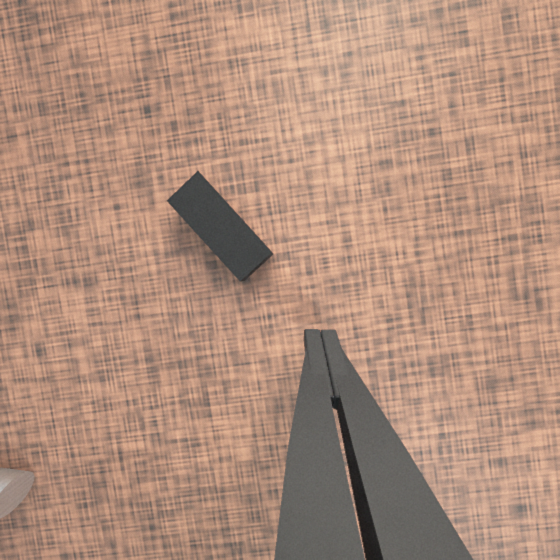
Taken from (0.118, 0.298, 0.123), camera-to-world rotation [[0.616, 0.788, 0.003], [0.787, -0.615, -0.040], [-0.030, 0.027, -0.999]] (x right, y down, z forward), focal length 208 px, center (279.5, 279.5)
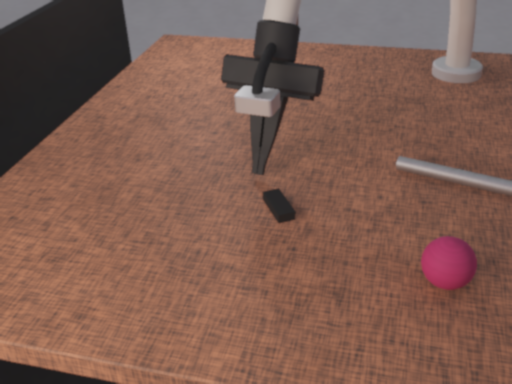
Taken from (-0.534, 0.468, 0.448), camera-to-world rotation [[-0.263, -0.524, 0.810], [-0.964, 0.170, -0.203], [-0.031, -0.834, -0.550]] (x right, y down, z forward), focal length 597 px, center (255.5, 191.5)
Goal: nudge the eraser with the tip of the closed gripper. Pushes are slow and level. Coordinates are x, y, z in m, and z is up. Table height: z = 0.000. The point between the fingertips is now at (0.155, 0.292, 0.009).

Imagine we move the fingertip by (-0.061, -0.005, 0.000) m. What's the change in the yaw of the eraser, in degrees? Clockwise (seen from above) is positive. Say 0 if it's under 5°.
0

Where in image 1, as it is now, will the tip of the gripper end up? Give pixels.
(243, 252)

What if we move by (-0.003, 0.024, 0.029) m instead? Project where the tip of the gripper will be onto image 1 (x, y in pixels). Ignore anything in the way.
(372, 313)

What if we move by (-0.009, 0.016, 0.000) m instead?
(332, 304)
